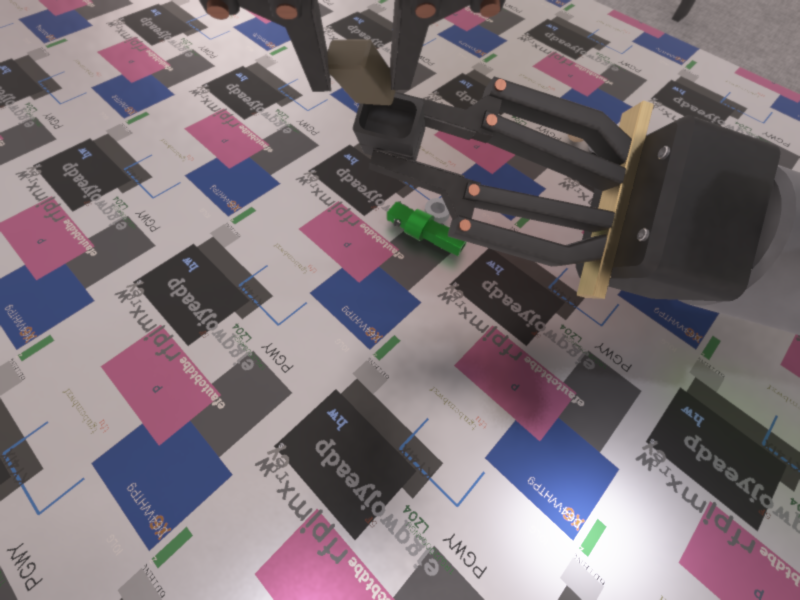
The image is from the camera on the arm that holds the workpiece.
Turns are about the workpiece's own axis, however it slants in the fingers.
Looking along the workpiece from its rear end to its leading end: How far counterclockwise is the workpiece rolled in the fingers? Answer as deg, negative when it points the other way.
-21
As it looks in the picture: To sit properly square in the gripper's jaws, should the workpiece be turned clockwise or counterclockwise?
counterclockwise
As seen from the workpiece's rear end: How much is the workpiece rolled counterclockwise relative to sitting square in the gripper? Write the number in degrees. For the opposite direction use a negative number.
-21
